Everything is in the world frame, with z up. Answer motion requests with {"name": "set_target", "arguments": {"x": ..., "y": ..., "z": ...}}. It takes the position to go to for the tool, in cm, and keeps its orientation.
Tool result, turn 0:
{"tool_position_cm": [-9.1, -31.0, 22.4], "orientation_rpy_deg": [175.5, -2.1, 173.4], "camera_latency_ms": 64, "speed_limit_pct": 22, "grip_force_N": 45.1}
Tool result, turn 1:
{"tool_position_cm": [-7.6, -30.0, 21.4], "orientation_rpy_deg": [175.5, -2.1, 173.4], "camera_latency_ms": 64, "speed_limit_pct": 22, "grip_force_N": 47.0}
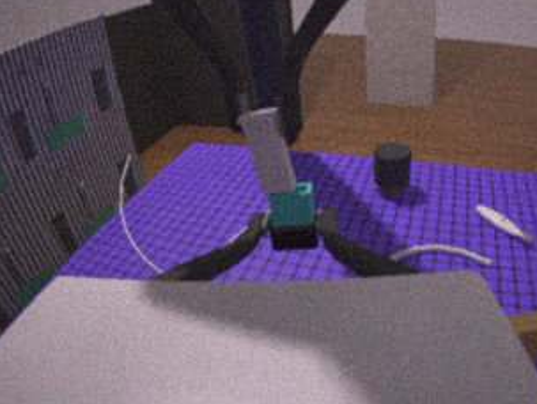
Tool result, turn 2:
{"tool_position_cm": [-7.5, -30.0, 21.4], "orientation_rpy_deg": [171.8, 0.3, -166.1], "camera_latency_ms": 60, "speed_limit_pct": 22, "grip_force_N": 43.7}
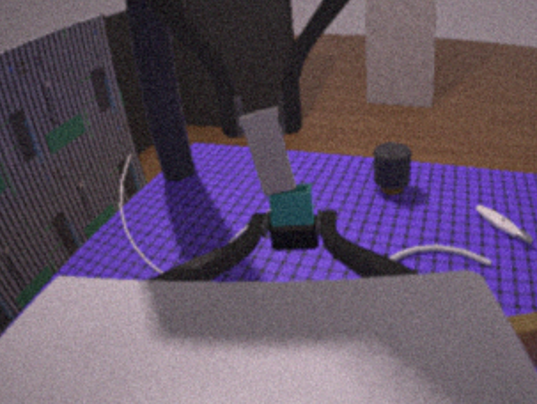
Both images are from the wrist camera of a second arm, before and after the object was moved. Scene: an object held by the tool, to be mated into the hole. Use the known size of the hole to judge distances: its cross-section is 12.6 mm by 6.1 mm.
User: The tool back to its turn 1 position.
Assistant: {"name": "set_target", "arguments": {"x": -7.6, "y": -30.0, "z": 21.4}}
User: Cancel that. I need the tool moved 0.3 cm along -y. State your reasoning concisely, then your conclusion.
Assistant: Now at [-7.5, -30.0, 21.4]
Move by [0.0, -0.3, 0.0]
x: -7.5 + 0.0 = -7.5
y: -30.0 - 0.3 = -30.3
z: 21.4 + 0.0 = 21.4
Answer: {"name": "set_target", "arguments": {"x": -7.5, "y": -30.3, "z": 21.4}}
